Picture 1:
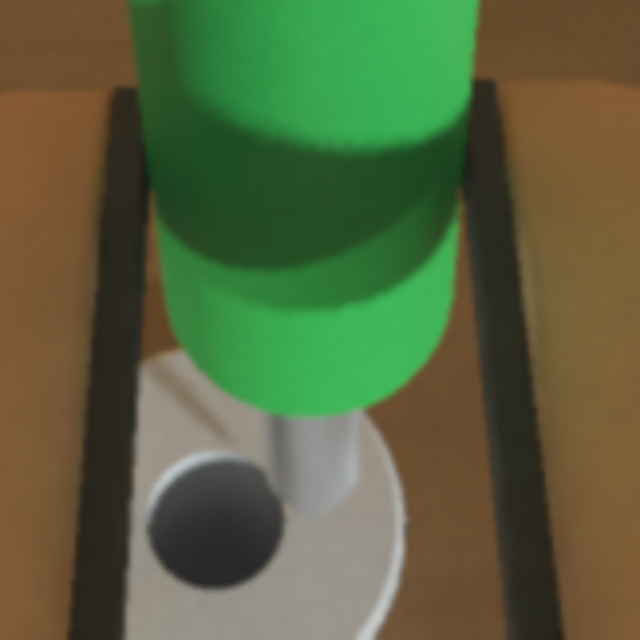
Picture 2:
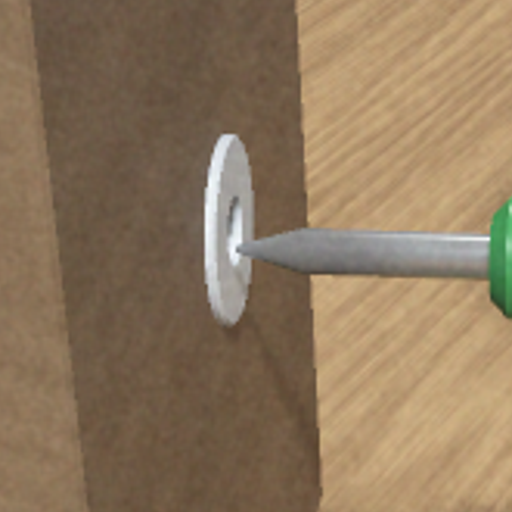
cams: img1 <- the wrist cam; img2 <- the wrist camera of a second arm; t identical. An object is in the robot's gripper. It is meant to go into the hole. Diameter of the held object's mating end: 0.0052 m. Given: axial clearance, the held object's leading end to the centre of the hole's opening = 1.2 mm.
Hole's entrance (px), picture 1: (215, 519)
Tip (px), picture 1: (313, 514)
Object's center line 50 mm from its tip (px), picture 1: (304, 76)
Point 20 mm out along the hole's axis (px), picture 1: (200, 380)
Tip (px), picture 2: (235, 249)
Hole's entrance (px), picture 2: (235, 230)
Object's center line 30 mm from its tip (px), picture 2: (501, 257)
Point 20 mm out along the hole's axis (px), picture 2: (408, 236)
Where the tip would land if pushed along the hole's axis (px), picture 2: (225, 248)
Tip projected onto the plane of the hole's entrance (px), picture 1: (313, 522)
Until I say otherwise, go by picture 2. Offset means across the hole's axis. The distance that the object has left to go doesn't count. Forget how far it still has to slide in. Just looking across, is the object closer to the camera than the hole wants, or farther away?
closer
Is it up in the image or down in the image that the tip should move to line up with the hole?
Up
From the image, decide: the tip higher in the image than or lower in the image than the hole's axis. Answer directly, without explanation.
Lower
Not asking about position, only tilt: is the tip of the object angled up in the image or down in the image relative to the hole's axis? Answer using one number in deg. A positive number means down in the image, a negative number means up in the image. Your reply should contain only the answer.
0
